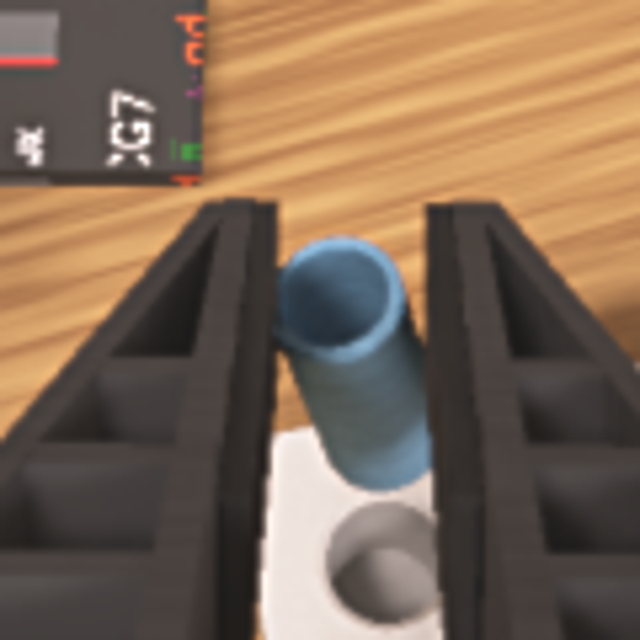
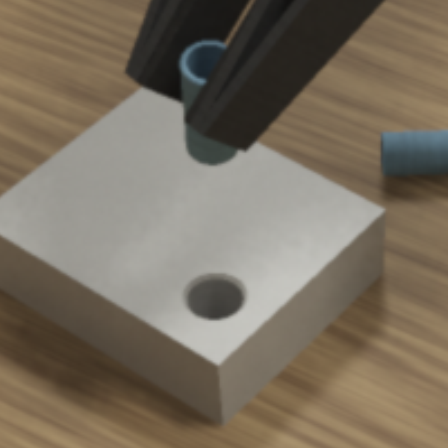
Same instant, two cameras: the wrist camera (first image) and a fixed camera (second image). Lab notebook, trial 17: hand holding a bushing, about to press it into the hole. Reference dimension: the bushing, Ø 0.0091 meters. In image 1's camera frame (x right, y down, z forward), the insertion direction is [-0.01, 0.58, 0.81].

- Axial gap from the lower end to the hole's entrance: 36.7 mm
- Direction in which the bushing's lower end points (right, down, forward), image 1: [0.16, 0.65, 0.74]
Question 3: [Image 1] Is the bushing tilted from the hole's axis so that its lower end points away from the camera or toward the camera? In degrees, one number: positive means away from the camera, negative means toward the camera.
-5
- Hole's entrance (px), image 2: (215, 296)
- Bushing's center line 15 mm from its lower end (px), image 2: (210, 85)
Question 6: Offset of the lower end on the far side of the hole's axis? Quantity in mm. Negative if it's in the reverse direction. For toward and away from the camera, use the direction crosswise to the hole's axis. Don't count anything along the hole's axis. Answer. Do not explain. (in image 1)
-1.5
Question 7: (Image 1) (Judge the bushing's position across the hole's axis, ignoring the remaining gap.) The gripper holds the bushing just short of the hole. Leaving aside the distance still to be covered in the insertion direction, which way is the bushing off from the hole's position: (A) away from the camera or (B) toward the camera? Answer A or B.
B
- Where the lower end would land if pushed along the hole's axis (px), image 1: (376, 576)
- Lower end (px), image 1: (383, 432)
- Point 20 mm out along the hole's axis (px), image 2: (208, 217)
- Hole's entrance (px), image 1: (386, 558)
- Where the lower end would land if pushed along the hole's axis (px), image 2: (224, 294)
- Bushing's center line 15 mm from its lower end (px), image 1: (349, 336)
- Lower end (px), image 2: (212, 143)
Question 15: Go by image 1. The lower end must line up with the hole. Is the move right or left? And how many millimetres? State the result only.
Right, 0.7 mm
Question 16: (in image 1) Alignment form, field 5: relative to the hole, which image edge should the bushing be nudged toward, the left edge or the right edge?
Right edge
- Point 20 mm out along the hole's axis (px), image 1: (390, 484)
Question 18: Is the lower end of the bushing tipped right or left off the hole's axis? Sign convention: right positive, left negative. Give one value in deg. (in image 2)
-1
